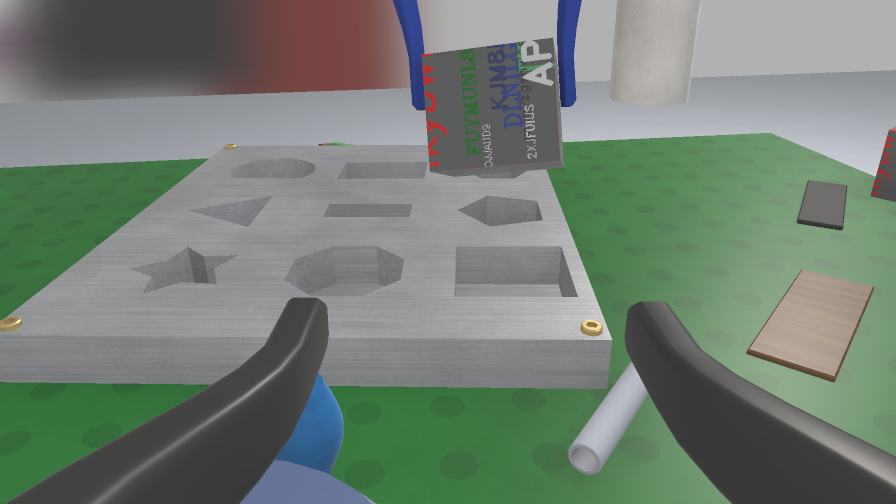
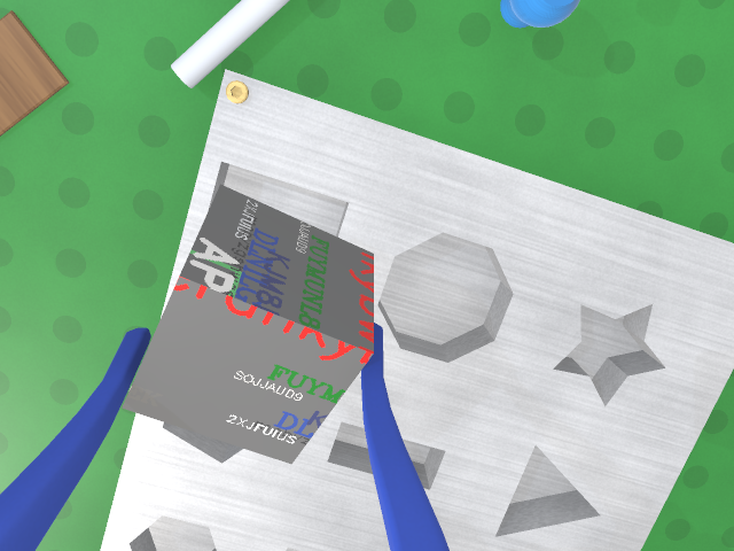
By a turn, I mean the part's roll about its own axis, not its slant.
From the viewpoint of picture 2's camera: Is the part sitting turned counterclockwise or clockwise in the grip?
clockwise

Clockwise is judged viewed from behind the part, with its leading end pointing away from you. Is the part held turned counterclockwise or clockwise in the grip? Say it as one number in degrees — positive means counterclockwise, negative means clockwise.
-30

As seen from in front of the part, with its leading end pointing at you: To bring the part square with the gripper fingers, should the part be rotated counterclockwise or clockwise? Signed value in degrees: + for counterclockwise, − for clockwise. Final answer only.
-30

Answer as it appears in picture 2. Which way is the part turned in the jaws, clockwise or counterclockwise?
clockwise

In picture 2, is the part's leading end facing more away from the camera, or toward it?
away
